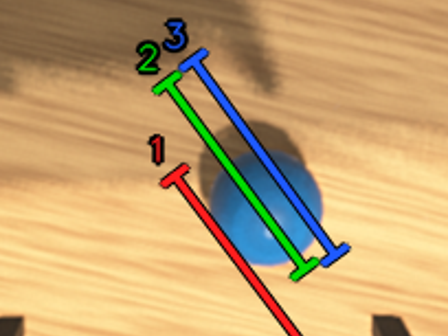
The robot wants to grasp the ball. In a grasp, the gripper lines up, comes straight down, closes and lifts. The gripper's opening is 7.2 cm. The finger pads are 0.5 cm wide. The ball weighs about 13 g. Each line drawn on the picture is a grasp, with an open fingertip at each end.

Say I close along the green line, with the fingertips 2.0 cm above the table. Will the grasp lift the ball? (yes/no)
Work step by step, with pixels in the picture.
Open fingertips: [167, 82] and [304, 269]
Way in: clear.
The fingers overlap it by 1.5 cm from their tips.
Width at the pads: 3.3 cm
Once gripped, the pads press on it about 10° from head-on.
Weight: about 13 g
Center of mass: [265, 207], 0.1 cm horizontally from the middle of where it's gripped
The pads can hold that.
Answer: yes
